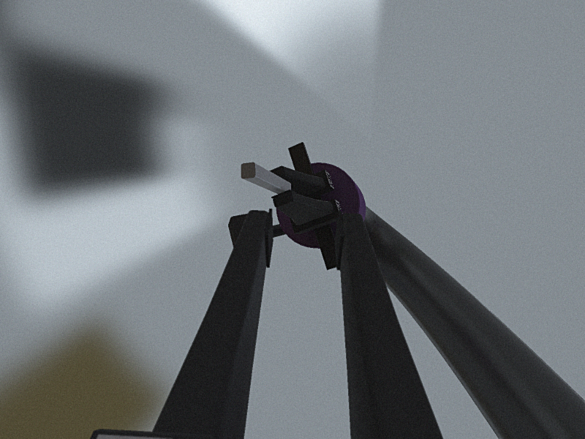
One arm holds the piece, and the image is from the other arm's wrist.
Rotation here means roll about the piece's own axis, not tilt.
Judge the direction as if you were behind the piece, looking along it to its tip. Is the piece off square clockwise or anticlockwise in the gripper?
Anticlockwise
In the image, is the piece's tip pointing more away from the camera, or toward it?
Toward
